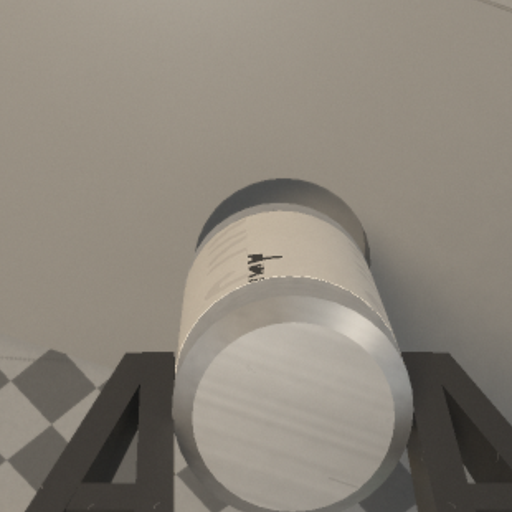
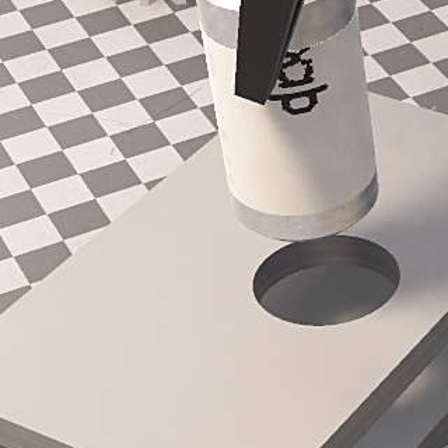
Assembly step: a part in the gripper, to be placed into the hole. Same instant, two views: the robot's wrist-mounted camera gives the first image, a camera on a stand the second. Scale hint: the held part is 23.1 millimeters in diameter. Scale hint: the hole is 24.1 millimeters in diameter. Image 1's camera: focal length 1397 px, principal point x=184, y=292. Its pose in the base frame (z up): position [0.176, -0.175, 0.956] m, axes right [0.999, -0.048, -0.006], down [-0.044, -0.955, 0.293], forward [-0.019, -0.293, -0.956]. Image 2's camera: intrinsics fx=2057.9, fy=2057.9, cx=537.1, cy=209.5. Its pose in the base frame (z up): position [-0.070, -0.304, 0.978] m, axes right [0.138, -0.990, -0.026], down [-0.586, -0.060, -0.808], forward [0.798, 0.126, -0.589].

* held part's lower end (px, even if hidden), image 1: x=277, y=289
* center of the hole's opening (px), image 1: x=282, y=264
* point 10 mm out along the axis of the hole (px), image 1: x=286, y=285
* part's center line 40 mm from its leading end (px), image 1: x=291, y=400
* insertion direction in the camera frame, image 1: [0.01, -0.29, 0.96]
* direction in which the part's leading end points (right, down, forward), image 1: [0.03, -0.27, 0.96]
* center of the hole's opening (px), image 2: x=326, y=279
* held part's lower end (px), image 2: x=307, y=204
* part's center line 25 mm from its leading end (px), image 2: x=287, y=72
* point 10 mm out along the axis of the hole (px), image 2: x=321, y=230
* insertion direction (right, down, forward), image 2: [0.03, 0.81, 0.59]
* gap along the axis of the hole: 16.0 mm
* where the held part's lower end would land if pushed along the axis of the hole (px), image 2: x=316, y=284
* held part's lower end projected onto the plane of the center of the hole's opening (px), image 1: x=270, y=255

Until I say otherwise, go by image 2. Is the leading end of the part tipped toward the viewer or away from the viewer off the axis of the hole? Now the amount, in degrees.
away, 1°

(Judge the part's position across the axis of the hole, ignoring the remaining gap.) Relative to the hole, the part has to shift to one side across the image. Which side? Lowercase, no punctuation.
right

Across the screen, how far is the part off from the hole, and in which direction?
1.7 mm to the left

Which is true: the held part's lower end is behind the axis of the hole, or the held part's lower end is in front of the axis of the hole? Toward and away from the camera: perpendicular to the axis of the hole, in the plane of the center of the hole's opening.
in front

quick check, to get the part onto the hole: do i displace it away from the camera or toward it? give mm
away from the camera, 1.1 mm

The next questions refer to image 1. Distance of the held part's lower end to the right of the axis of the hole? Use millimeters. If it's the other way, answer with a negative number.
-1.3

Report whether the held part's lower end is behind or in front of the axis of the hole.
in front

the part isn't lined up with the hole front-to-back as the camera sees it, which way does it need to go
back, away from the camera
